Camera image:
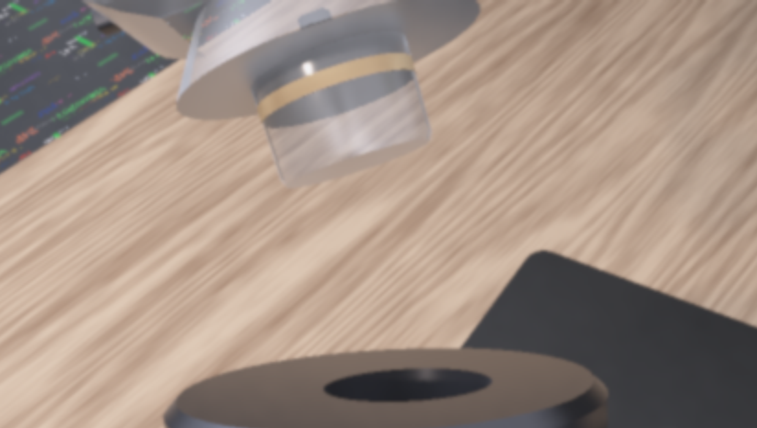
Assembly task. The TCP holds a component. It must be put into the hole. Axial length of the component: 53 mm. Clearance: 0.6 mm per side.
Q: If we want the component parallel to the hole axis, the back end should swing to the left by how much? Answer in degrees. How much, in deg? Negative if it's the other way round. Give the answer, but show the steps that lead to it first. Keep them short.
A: Tip at (358, 164)
20 mm back along its center line: (316, 27)
If it were straight, that would be at (349, 19)
The difference has a component of 33.4 px to the left
At about 6.86 px/mm, that's 33.4 / 6.86 = 4.9 mm
Its back end leans asin(4.9 / 20) = 14° that way, so its tip points to the right
So: -14
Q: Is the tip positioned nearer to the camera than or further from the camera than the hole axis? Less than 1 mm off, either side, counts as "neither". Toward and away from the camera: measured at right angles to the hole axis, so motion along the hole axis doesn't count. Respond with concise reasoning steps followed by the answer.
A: Tip at (358, 164), hole at (407, 383)
Gap along the axis ≈ 32.1 mm
Pushed straight in, it lands at (370, 372)
Its miss has a component of 12.6 px further from the camera
Scale that way ≈ 1.21 px/mm
Offset = 12.6 / 1.21 = 10.4 mm
So: Further
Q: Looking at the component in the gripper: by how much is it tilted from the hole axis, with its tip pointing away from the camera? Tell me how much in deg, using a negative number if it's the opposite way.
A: -2
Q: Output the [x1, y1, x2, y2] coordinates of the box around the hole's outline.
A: [323, 368, 492, 402]
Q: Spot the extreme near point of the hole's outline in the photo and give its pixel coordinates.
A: (410, 401)
